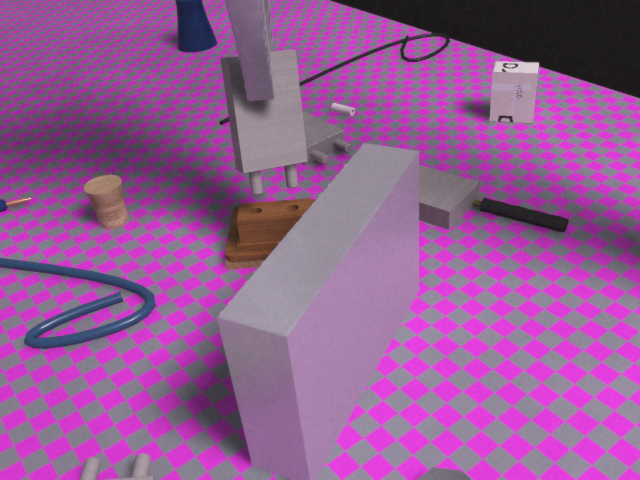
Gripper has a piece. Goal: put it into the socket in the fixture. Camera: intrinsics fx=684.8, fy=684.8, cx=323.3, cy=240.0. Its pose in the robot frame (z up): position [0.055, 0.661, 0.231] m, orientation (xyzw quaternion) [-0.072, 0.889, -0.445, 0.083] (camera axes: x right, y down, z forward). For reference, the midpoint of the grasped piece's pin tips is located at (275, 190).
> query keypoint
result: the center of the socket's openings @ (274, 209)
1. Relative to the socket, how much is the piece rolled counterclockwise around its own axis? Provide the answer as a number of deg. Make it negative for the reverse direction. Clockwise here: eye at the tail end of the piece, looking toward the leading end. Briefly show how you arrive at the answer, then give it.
Across its leading end, its midline runs from (252, 195) to (297, 186)
Matched to the socket, that would run from (250, 193) to (299, 188)
So it's rolled about 25° counterclockwise
Answer: 25

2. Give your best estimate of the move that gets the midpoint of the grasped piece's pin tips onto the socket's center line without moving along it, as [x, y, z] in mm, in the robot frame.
[2.5, -1.0, -0.1]

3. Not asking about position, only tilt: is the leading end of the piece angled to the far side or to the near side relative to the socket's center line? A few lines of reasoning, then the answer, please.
If it were straight, the piece would be seen about 63° from end-on
It's seen about 77° from end-on
Its tail end leans 77 - 63 = 14° to the far side, so its leading end points to the near side
Answer: near side

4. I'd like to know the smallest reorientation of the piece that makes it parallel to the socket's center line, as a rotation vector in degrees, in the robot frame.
[-14, -4, 0]

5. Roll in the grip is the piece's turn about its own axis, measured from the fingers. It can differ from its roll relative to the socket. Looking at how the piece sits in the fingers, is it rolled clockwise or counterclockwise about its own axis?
counterclockwise

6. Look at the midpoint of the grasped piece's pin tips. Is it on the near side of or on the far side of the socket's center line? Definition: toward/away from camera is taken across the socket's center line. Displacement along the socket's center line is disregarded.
near side

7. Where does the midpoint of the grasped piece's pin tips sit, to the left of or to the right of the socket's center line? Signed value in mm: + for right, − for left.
2.0

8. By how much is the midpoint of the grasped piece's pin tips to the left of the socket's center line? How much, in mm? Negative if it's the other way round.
-2.0

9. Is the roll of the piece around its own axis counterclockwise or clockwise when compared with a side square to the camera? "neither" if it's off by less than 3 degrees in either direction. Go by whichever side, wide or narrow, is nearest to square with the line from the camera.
counterclockwise
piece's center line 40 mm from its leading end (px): (265, 115)
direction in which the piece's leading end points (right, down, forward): [0.10, 0.95, 0.30]
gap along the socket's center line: 12.3 mm
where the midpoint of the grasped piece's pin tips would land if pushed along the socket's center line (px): (278, 210)
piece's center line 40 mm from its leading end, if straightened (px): (265, 120)
